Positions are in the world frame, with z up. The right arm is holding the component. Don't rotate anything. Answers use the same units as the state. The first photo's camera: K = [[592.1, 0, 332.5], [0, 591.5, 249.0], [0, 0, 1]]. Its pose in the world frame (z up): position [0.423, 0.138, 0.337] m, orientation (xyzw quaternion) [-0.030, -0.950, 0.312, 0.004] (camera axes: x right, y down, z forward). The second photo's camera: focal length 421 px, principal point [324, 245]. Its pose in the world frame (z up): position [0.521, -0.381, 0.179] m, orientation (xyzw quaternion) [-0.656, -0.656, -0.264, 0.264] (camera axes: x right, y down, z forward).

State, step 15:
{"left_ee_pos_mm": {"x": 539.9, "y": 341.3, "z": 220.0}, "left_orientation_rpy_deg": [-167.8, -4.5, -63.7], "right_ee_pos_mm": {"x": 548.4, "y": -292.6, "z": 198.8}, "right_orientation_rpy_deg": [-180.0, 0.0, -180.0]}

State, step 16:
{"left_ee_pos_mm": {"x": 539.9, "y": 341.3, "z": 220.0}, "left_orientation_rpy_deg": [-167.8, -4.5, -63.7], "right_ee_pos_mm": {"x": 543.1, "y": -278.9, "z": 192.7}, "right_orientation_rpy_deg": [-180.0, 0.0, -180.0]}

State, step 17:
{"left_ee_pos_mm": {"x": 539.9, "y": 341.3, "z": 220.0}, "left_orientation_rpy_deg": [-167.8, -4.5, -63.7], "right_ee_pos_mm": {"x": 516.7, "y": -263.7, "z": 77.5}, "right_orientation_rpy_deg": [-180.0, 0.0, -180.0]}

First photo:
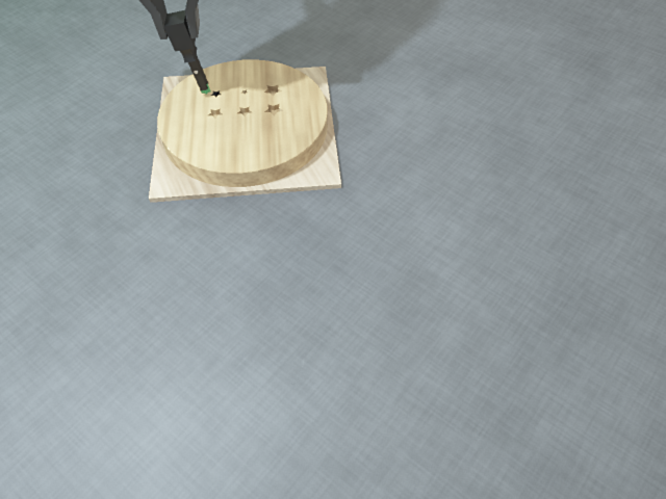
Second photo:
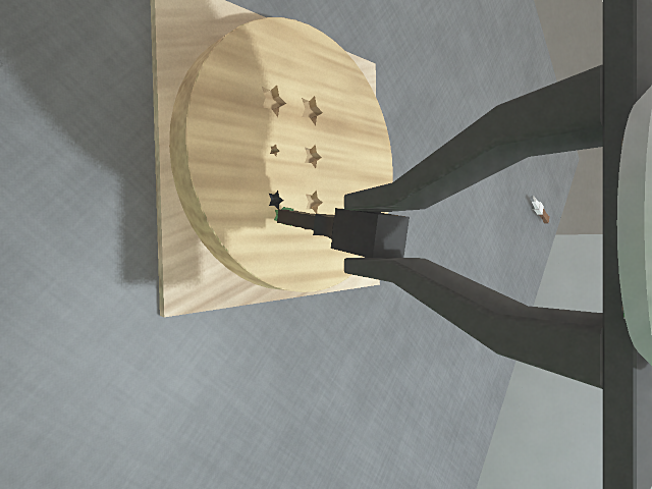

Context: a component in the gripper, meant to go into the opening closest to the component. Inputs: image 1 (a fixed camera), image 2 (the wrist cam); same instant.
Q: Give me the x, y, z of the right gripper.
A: {"x": 516.7, "y": -263.7, "z": 77.5}
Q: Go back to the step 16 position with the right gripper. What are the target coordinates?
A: {"x": 543.1, "y": -278.9, "z": 192.7}
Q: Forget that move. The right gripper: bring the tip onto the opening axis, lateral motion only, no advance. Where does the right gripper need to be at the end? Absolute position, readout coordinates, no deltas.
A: {"x": 509.4, "y": -264.1, "z": 77.5}
